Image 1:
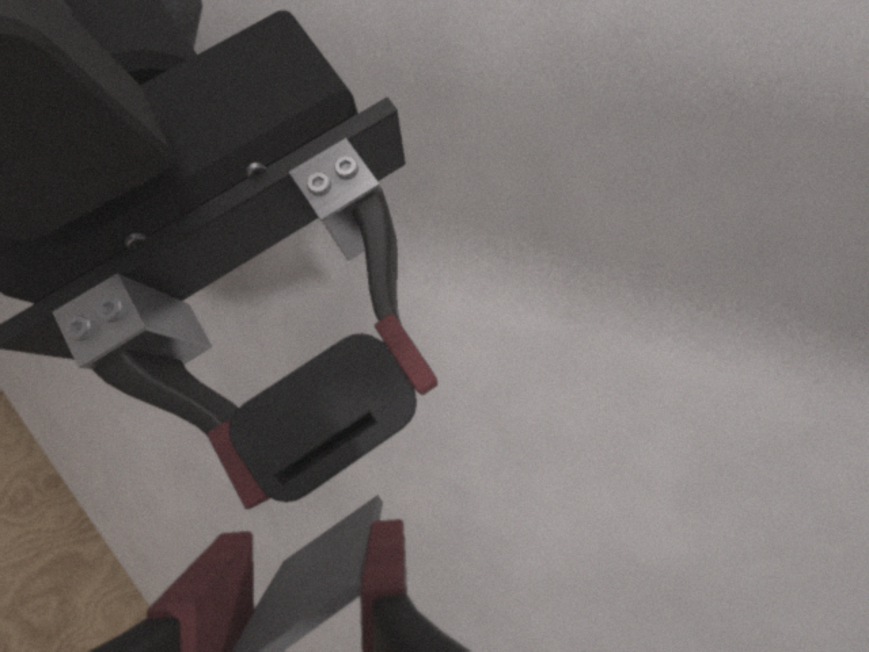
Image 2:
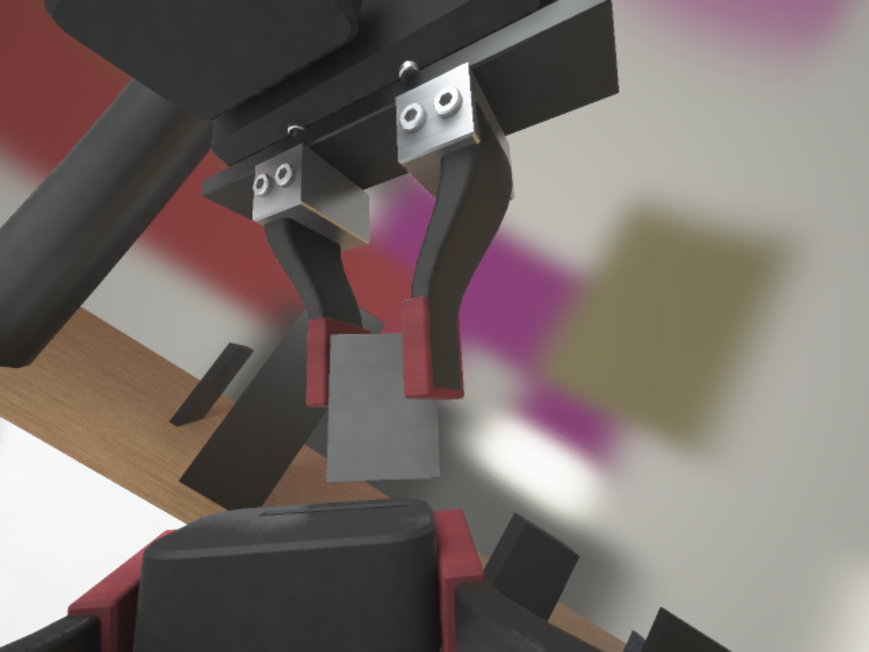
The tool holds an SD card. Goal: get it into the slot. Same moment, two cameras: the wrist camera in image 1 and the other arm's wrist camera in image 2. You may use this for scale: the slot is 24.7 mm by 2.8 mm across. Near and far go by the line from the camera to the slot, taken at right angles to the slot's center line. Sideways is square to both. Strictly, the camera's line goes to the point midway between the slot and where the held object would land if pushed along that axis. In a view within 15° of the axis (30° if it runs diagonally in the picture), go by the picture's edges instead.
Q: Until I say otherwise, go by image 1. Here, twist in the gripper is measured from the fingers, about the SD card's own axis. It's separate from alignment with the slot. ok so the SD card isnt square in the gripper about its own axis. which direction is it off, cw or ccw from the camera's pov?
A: ccw
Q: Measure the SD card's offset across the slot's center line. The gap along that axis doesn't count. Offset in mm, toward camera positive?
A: -13.6 mm
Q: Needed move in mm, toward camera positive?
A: 13.6 mm
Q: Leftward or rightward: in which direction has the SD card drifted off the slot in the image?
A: Rightward
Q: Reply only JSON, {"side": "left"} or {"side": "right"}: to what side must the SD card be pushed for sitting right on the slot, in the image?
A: {"side": "left"}
